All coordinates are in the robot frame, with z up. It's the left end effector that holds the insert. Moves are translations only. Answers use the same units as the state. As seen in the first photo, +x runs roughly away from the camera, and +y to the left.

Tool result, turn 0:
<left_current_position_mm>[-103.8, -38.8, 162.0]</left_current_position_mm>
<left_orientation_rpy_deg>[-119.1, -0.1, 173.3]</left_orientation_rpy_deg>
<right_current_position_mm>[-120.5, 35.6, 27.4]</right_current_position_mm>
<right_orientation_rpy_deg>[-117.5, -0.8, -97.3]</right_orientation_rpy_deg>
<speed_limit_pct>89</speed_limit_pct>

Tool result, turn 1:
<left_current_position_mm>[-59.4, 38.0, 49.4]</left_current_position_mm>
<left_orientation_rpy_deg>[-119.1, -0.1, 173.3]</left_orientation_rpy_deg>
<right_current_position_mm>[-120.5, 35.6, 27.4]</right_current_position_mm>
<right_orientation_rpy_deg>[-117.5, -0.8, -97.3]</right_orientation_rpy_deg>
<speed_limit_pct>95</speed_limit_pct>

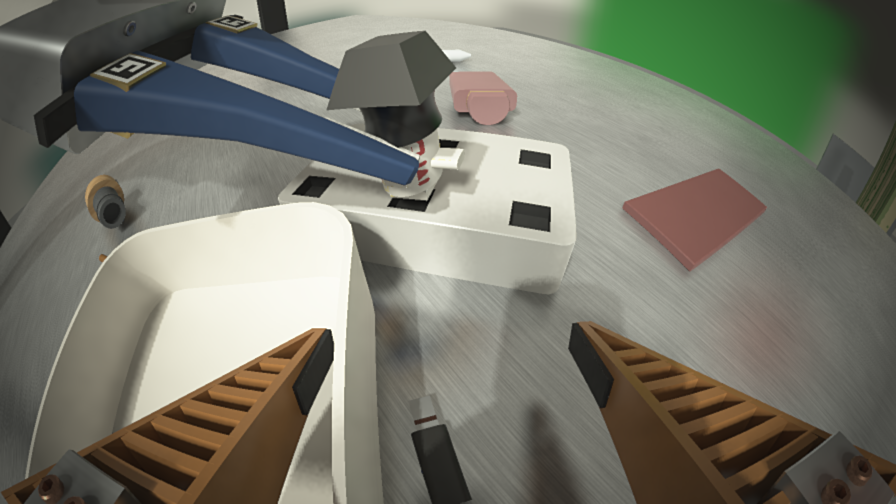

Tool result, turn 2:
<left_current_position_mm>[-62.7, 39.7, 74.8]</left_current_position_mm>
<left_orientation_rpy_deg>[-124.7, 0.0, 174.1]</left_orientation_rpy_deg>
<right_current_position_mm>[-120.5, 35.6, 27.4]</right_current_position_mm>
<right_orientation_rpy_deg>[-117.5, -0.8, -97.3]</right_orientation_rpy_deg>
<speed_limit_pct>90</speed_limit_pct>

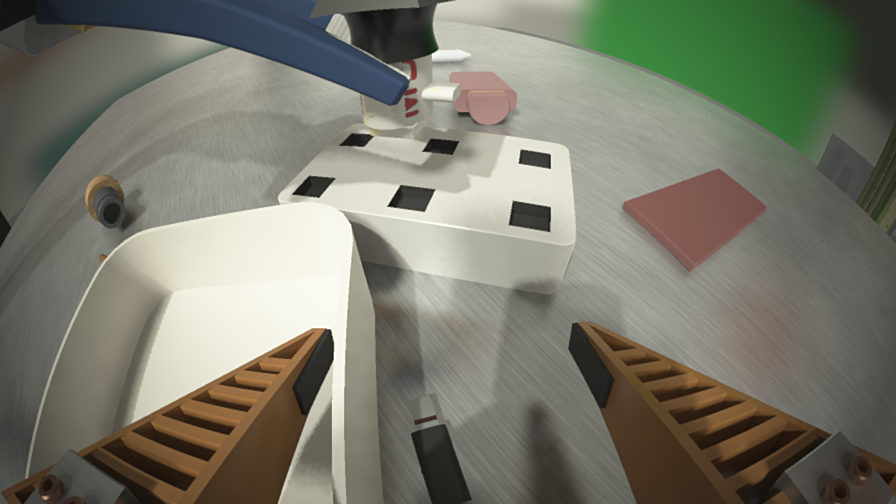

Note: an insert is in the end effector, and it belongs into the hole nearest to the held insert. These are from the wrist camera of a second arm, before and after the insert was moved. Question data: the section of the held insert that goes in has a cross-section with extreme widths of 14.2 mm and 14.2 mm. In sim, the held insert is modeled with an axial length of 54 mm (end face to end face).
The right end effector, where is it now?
[-120.5, 35.6, 27.4]
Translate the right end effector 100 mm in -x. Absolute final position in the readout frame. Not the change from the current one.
[-220.5, 35.6, 27.4]
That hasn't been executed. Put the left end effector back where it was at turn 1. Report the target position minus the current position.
[3.3, -1.7, -25.4]
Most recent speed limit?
90%
